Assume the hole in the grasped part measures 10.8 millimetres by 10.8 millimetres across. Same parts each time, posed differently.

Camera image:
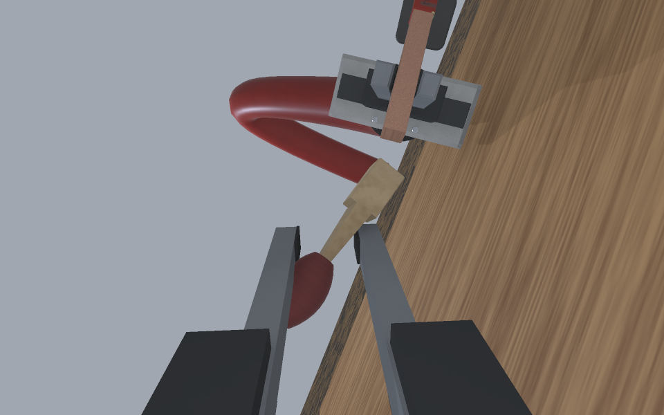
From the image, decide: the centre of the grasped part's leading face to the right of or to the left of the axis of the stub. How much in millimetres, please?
1.5 mm right

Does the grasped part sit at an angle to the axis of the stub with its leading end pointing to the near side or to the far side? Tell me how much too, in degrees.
2.9 degrees to the far side

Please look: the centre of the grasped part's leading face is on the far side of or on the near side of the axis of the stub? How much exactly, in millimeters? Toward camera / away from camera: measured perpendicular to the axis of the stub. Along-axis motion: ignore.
8.8 mm to the far side

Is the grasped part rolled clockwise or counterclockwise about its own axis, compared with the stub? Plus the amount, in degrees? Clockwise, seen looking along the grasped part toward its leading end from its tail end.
12.4 degrees clockwise

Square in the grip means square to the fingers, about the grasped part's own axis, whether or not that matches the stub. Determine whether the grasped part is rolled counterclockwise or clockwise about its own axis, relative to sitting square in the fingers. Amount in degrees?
14.4 degrees clockwise

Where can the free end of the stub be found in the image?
[392, 135]

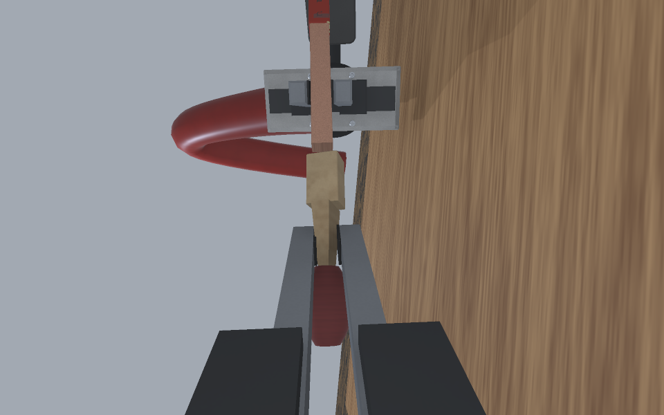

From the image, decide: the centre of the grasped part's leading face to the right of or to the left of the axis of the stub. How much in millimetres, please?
1.4 mm right

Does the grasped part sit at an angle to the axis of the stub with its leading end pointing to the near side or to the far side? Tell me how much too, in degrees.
0.3 degrees to the far side

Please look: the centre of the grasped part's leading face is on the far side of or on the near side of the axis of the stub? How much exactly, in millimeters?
3.1 mm to the near side

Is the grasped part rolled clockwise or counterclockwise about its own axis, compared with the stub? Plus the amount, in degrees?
15.4 degrees counterclockwise

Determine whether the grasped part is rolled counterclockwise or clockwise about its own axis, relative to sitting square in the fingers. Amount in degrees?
15.4 degrees counterclockwise

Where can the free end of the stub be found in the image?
[322, 147]
